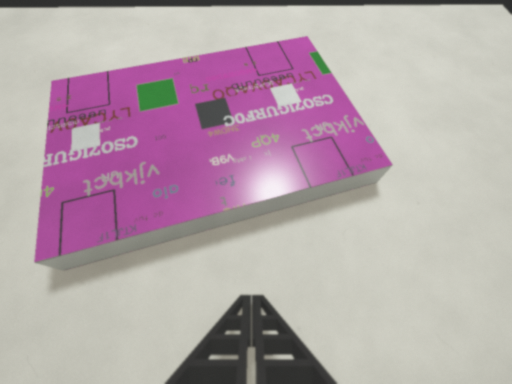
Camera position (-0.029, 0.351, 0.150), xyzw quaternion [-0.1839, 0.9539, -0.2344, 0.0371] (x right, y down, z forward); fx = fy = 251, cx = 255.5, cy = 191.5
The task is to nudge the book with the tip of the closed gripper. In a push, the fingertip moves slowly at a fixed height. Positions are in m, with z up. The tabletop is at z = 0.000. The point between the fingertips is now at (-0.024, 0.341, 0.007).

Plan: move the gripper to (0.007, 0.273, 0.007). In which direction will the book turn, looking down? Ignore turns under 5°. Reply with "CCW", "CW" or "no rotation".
CCW
